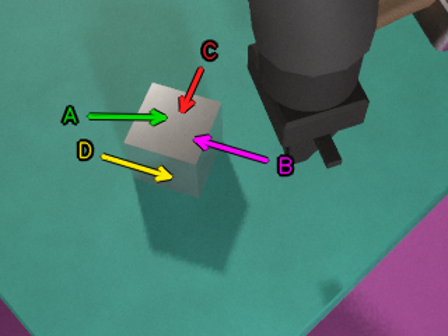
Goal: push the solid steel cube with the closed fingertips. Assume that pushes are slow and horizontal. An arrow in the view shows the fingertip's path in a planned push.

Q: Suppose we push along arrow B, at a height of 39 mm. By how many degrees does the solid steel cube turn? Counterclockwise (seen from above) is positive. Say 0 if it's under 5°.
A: 0
